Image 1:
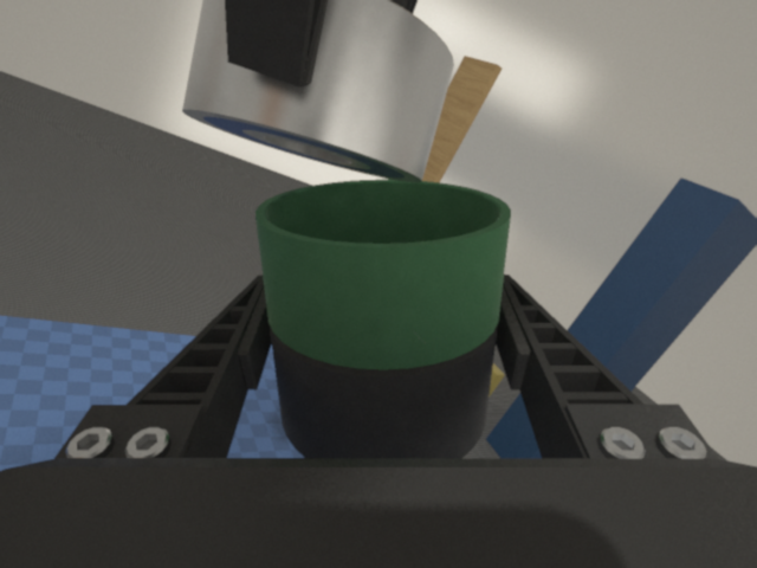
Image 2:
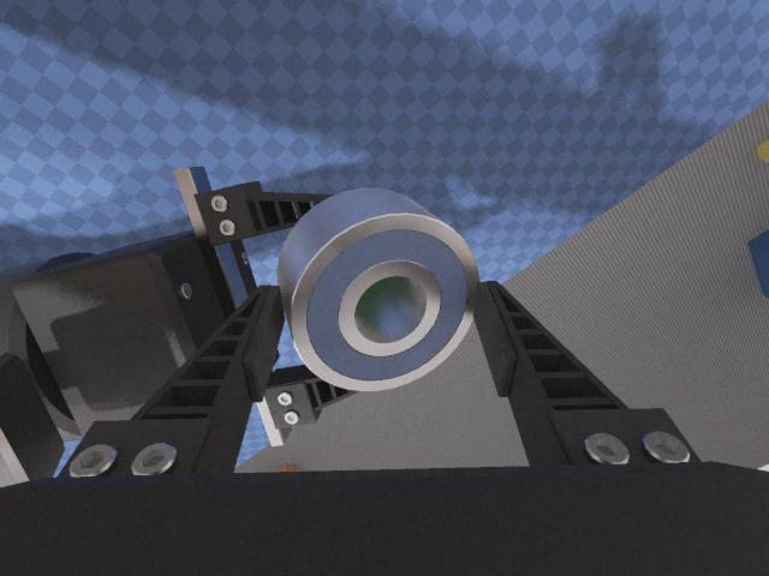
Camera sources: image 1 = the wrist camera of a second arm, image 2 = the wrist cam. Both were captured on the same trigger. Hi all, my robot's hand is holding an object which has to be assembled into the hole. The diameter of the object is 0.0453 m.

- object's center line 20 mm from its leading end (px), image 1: (333, 43)
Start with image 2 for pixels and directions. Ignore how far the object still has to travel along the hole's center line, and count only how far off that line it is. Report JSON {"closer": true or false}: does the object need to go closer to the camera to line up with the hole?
{"closer": false}
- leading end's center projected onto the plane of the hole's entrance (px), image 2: (365, 263)
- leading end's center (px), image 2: (364, 272)
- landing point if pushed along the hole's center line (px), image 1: (312, 205)
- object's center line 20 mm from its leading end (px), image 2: (389, 308)
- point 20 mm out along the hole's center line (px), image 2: (377, 334)
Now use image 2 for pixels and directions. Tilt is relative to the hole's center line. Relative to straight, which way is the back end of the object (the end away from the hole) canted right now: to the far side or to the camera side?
Far side
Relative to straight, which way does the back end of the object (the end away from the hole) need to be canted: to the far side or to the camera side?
Camera side
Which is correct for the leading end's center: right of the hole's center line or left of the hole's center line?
left
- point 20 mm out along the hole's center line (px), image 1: (382, 97)
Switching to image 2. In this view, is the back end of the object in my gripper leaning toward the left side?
No
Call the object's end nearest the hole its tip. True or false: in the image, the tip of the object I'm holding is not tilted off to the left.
False
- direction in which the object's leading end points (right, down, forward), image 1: [-0.26, 0.95, 0.16]
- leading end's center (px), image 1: (308, 150)
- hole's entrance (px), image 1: (382, 204)
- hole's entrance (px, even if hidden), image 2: (377, 309)
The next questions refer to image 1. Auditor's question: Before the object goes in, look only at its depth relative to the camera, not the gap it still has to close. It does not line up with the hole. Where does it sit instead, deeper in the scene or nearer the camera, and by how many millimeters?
Deeper in the scene, 1 mm
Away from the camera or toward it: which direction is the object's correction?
Toward the camera.
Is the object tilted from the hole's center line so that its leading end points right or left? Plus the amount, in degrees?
left, 17 degrees
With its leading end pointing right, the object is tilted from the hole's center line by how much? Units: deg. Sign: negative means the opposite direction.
-17
